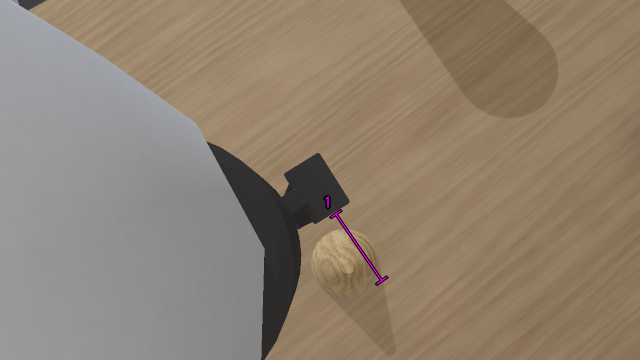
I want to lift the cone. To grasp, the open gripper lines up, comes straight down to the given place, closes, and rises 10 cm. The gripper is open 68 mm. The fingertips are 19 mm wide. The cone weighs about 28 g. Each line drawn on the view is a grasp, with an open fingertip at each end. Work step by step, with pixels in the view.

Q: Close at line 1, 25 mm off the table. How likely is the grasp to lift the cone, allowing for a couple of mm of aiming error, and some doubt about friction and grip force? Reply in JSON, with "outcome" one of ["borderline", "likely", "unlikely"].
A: Open fingertips: (335, 214) and (381, 280)
Way in: clear.
The fingers overlap it by 10 mm from their tips.
They meet a corner or a slope.
That's too steep for friction to hold.
Answer: {"outcome": "unlikely"}
